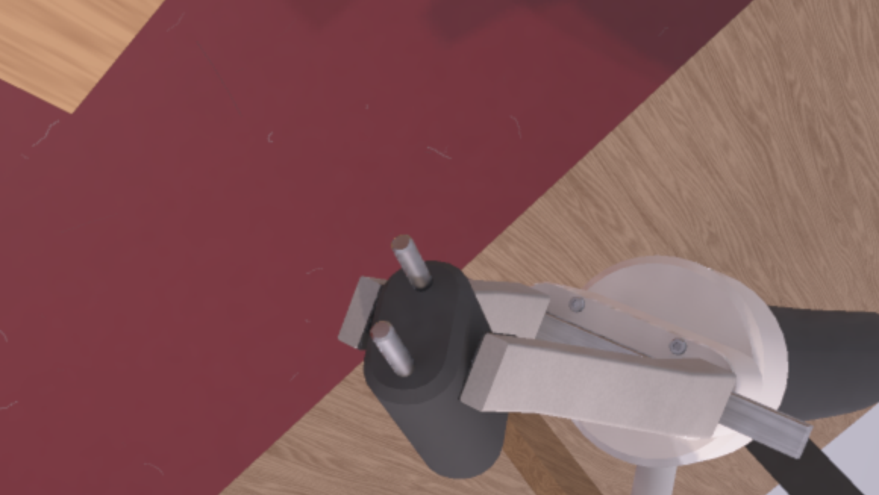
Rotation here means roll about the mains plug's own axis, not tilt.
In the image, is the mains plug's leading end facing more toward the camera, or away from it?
Toward
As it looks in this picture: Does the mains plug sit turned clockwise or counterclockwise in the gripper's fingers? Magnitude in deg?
Counterclockwise, 22 degrees
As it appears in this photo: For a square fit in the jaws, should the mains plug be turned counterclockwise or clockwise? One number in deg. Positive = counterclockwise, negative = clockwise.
-22
